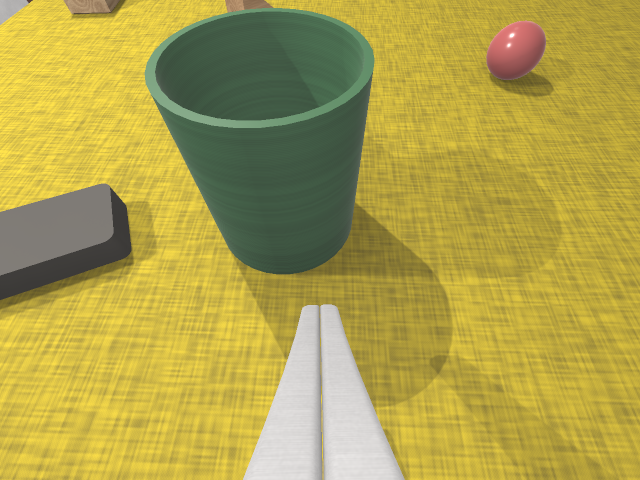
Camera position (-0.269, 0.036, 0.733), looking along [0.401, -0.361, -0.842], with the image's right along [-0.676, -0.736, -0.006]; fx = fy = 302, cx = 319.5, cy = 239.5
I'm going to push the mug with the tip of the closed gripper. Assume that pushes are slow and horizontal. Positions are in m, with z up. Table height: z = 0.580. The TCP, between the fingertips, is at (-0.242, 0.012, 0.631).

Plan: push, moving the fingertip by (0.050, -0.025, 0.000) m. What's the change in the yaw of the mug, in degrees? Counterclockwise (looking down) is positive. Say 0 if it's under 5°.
0

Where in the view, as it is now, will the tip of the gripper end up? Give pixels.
(286, 194)

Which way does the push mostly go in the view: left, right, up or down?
up

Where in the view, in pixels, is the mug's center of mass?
(273, 161)

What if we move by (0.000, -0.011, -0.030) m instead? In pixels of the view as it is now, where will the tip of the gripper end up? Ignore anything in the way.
(338, 316)

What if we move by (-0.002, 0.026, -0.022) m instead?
(272, 378)
